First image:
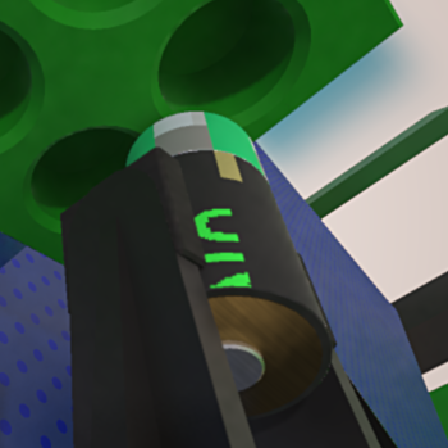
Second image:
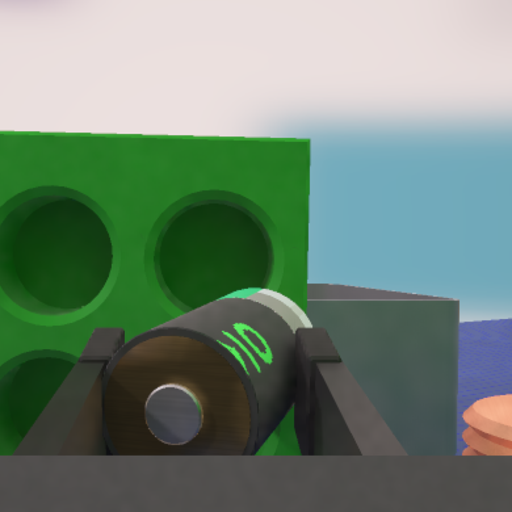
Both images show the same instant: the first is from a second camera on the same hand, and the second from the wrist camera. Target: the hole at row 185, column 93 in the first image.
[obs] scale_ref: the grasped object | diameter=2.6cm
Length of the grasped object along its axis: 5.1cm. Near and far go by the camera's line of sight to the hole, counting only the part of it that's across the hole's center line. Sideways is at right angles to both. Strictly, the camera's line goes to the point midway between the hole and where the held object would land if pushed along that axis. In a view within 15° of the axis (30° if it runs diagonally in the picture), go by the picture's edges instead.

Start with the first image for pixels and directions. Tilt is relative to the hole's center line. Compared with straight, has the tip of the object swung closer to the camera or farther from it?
farther

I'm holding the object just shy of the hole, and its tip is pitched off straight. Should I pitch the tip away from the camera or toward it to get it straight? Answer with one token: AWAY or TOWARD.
TOWARD

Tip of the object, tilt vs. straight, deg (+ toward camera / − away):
-15°

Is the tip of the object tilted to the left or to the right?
The tip is tilted to the right.

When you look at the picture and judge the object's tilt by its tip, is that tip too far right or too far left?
The tip is too far right.

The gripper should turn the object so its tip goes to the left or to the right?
So the tip goes to the left.

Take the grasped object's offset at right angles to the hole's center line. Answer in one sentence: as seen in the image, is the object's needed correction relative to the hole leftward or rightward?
Its needed correction is leftward.

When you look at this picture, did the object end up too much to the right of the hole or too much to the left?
right
